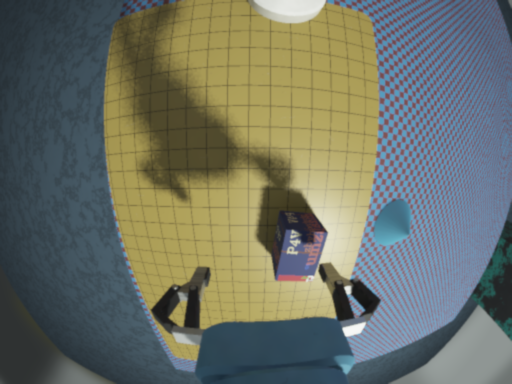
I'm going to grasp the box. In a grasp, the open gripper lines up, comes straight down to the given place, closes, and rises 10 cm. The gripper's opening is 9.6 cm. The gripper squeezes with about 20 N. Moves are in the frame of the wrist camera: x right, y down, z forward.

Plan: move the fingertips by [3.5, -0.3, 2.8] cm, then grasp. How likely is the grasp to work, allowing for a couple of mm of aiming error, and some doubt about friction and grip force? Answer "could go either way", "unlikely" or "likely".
could go either way

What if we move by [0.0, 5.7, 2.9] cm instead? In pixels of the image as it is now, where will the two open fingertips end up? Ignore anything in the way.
[219, 306] and [306, 303]

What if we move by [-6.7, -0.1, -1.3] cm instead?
[137, 267] and [241, 274]
